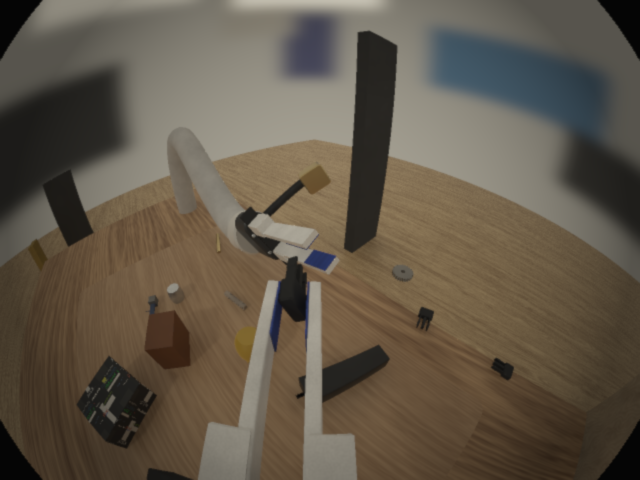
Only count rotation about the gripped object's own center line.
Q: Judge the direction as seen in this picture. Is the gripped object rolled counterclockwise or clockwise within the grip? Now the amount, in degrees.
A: Counterclockwise, 22 deg
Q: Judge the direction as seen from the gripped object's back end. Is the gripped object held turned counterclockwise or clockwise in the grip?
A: Counterclockwise
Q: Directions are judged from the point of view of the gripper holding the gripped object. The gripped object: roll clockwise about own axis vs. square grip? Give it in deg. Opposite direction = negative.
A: -22
